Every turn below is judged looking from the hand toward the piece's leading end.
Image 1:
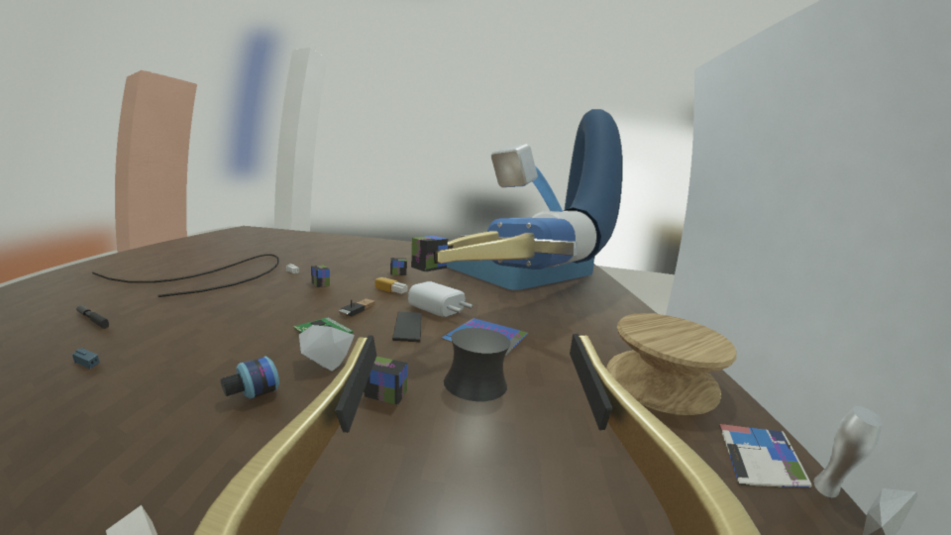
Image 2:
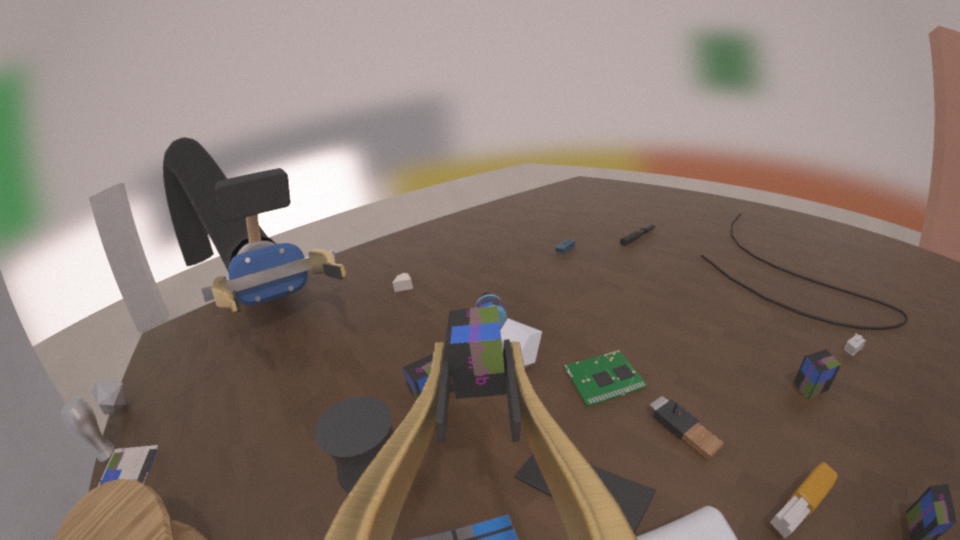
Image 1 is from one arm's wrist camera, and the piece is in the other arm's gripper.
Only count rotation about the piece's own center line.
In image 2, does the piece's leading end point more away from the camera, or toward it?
Away
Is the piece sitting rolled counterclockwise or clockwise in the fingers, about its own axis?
Counterclockwise
